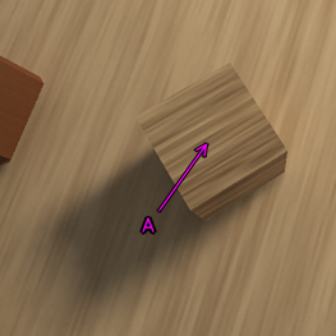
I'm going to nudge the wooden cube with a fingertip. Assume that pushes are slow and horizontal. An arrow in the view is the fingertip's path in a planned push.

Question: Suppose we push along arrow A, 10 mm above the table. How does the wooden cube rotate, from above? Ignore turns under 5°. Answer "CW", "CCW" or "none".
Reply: CW
